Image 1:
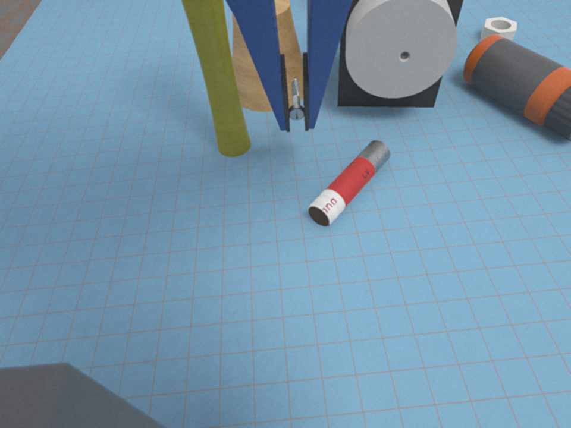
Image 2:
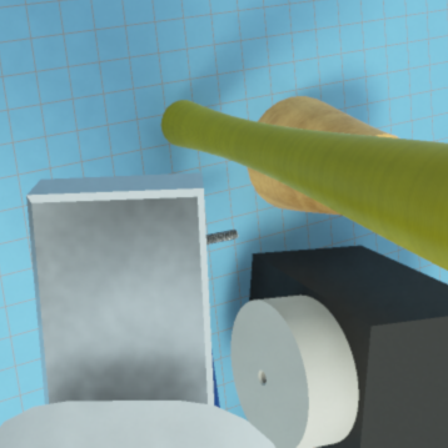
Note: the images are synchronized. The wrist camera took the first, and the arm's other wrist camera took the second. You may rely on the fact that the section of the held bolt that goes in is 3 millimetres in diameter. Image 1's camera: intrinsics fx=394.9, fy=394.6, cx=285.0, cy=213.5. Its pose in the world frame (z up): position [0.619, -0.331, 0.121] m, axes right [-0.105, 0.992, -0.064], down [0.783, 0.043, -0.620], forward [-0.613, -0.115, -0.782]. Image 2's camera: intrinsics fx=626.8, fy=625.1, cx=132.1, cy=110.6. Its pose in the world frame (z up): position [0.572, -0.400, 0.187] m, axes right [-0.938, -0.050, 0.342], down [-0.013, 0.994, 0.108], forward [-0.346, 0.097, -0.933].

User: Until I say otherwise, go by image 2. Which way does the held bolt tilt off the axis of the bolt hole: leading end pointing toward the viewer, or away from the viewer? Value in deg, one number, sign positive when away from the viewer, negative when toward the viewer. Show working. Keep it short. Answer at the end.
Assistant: If it were straight, the held bolt would be seen about 61° from end-on
It's seen about 63° from end-on
Its tail end leans 63 - 61 = 2° away from the viewer, so its leading end points toward the viewer
Final answer: -2
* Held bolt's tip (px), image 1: (295, 81)
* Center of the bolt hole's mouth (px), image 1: (404, 56)
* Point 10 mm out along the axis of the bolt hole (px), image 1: (406, 70)
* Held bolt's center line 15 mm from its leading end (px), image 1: (296, 104)
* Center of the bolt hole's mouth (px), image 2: (262, 377)
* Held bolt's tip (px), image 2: (235, 233)
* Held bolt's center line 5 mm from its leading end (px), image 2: (220, 236)
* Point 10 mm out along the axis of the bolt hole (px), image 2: (232, 382)
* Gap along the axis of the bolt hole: 8.8 mm
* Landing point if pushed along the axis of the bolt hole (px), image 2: (262, 232)
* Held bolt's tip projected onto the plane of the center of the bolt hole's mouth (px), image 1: (296, 69)

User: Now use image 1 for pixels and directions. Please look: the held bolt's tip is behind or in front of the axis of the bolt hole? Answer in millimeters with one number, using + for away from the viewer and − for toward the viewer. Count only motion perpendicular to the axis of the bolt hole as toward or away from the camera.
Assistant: 3.5

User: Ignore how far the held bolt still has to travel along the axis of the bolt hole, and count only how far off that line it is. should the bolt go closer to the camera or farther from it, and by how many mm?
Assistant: closer to the camera, 3.5 mm
